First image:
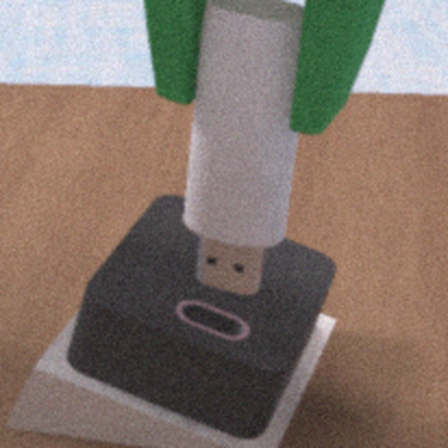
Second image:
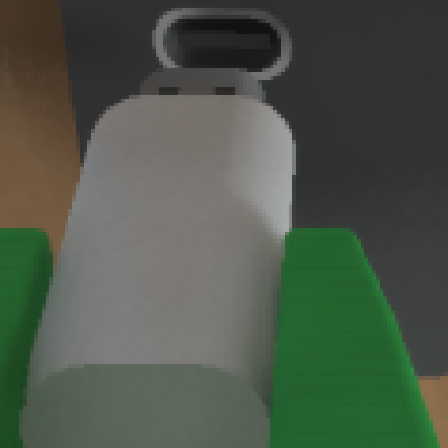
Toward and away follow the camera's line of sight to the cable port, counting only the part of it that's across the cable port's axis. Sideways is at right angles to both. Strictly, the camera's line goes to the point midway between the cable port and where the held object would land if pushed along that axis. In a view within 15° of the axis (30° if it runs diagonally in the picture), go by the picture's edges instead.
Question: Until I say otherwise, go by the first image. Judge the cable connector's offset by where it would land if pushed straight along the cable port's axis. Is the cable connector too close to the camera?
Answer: No.
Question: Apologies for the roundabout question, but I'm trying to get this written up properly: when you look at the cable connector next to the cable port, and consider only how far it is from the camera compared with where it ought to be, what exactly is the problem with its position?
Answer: It's too far from the camera
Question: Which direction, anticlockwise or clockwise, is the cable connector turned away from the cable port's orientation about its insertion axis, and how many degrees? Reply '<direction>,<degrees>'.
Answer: clockwise,4
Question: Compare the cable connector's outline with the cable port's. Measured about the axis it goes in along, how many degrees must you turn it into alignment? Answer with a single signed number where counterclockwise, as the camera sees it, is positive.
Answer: +4 degrees
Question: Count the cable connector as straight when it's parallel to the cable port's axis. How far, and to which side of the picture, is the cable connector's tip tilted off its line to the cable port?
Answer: 10° to the right
